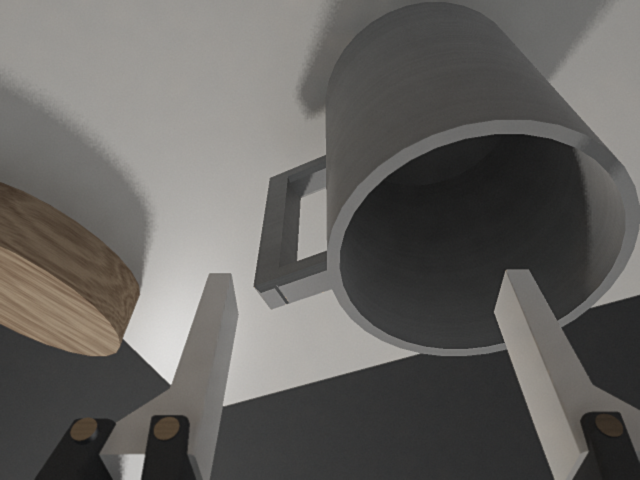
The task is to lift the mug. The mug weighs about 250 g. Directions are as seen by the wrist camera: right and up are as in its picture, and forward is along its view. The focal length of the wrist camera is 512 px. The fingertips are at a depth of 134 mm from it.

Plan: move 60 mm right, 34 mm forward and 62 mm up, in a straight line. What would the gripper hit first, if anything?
The mug

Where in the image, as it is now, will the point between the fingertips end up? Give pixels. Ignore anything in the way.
[540, 94]

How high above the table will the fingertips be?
45 mm
